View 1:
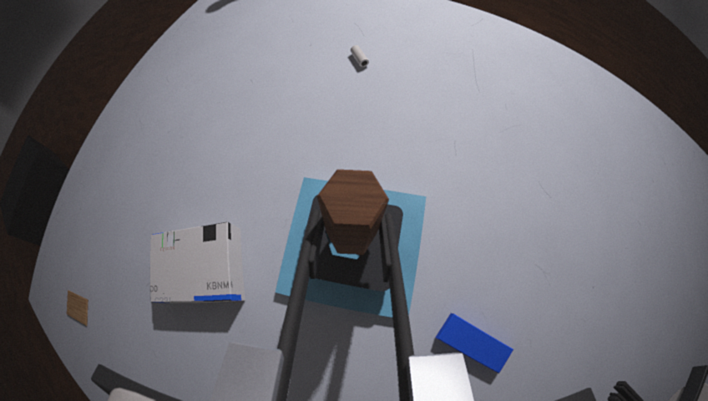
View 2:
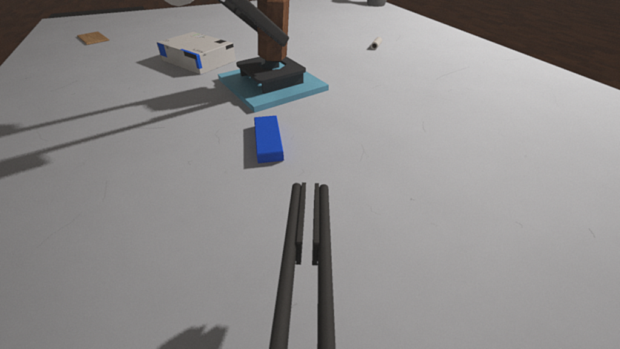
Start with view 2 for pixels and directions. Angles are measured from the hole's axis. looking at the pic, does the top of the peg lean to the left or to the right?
right
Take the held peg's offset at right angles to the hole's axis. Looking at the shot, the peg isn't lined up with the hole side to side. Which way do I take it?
Left
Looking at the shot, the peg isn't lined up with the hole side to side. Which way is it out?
Right
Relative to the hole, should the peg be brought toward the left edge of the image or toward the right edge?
It should be brought toward the left edge.
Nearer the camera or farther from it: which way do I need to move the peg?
Farther from it.
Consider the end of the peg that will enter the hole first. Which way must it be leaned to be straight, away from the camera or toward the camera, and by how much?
Toward the camera, 2°
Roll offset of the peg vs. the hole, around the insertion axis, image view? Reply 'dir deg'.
ccw 9
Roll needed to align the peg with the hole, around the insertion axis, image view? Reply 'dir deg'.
cw 9
